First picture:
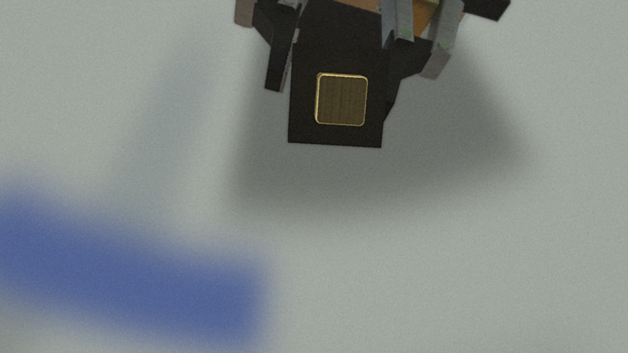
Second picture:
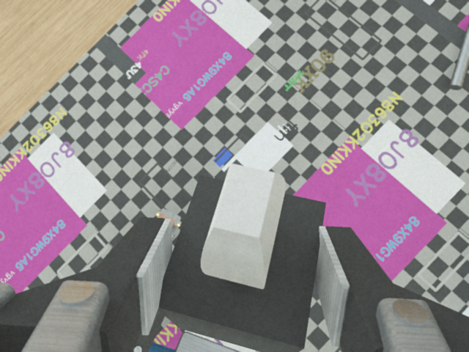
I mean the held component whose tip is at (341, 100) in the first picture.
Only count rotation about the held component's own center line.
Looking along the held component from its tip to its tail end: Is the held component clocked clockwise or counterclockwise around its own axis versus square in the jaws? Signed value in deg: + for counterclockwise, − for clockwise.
12
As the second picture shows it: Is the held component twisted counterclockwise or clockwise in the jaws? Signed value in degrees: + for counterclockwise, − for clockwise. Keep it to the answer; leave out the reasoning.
-12
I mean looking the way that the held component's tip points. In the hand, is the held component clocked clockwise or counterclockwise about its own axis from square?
Clockwise
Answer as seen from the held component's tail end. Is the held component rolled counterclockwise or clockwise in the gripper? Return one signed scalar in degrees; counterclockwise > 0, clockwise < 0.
-12
